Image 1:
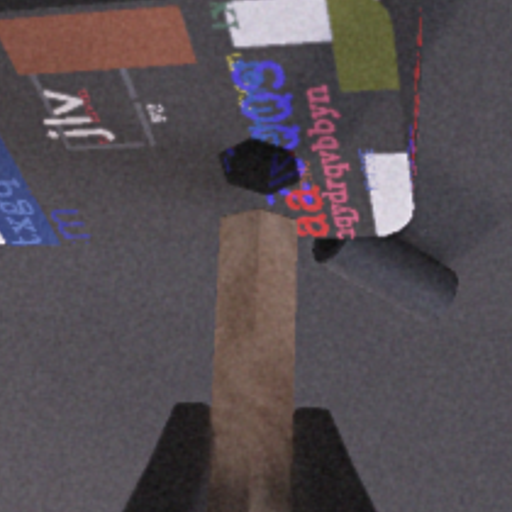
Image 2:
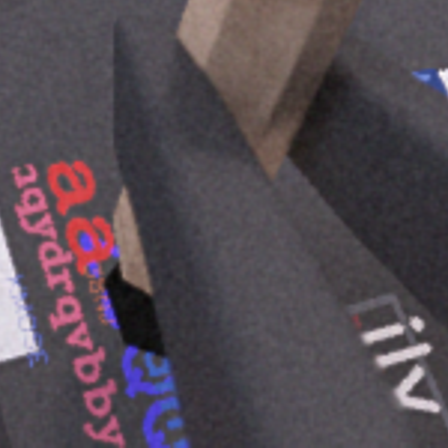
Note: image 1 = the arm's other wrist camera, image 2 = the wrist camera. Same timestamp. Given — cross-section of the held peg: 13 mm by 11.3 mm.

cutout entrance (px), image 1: (260, 167)
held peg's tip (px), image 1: (258, 225)
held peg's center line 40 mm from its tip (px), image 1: (249, 489)
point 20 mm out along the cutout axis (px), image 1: (243, 277)
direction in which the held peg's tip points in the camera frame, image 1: [0.04, -0.95, 0.30]
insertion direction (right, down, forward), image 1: [0.13, -0.87, 0.48]
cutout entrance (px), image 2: (157, 300)
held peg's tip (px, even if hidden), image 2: (166, 250)
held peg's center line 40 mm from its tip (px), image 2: (241, 70)
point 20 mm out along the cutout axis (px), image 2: (216, 265)
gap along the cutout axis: 8 mm
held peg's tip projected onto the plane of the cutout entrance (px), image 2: (145, 264)
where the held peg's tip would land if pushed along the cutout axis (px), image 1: (264, 184)

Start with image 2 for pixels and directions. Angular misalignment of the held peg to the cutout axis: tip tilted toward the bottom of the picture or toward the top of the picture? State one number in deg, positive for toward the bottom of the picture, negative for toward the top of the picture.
+12

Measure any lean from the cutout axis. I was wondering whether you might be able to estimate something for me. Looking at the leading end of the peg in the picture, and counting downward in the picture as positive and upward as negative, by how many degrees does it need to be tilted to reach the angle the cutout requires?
-12°

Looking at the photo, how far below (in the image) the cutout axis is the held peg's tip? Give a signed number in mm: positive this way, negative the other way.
-4

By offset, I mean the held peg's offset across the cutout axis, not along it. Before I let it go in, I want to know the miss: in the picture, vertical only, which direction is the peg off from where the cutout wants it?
Up

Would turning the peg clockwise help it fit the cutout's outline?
No.
